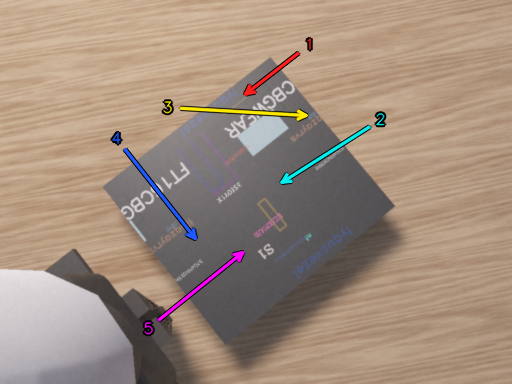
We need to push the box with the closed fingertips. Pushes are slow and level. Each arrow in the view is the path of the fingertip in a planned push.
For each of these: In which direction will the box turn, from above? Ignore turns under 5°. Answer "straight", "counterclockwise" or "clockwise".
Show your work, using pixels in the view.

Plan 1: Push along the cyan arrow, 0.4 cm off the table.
Center of mass: (248, 200)
Path: (369, 127) to (282, 182)
The line of the push goes through the center of mass.
That leaves almost no lever to turn it.
Answer: straight
